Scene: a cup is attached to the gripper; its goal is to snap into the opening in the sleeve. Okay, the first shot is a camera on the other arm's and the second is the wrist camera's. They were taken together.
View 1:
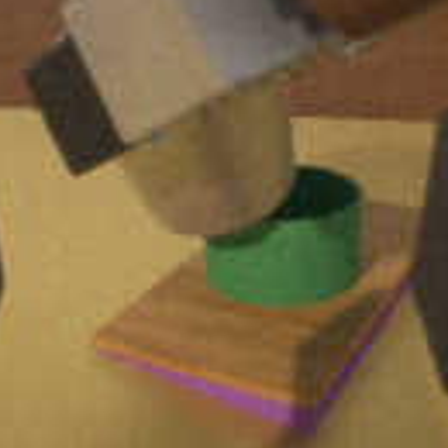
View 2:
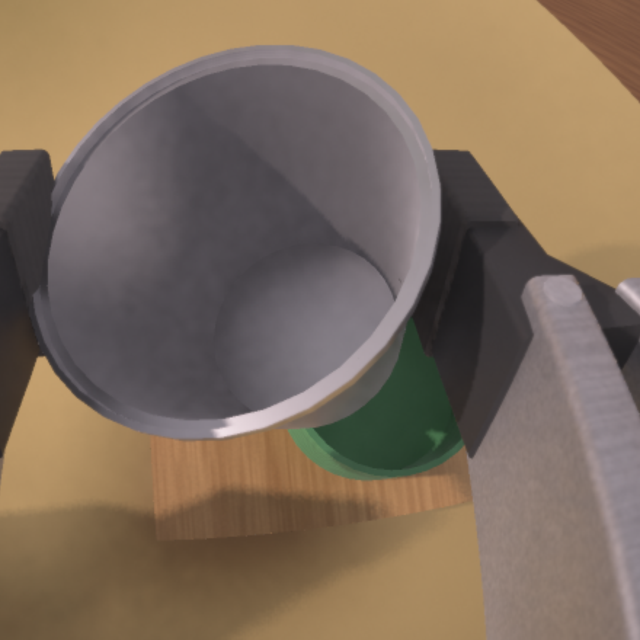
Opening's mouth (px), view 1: (282, 191)
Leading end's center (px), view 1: (221, 185)
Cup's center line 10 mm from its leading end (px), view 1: (211, 156)
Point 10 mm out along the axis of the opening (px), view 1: (282, 158)
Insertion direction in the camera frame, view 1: [0.04, 0.92, 0.38]
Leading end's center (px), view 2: (303, 330)
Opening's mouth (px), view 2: (393, 370)
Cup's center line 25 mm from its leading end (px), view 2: (266, 283)
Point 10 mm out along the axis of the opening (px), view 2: (406, 359)
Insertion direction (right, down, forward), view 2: [0.00, 0.46, 0.89]
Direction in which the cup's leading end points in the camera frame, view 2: [0.35, 0.48, 0.80]
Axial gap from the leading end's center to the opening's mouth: 7.5 mm
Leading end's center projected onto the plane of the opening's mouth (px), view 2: (299, 339)
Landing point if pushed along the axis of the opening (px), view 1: (222, 210)
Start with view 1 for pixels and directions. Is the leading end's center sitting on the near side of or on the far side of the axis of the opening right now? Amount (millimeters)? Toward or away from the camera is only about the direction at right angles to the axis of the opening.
13.7 mm to the near side
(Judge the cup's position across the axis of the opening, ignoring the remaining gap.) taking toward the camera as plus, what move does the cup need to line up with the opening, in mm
-13.7 mm
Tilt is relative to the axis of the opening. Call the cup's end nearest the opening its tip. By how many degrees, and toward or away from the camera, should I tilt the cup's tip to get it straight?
16 degrees, toward the camera.
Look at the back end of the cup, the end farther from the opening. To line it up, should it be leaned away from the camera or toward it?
Away
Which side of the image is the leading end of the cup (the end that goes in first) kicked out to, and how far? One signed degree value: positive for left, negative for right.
-13°
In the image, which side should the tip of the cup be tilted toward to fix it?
Left
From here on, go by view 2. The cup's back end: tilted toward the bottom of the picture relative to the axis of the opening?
No
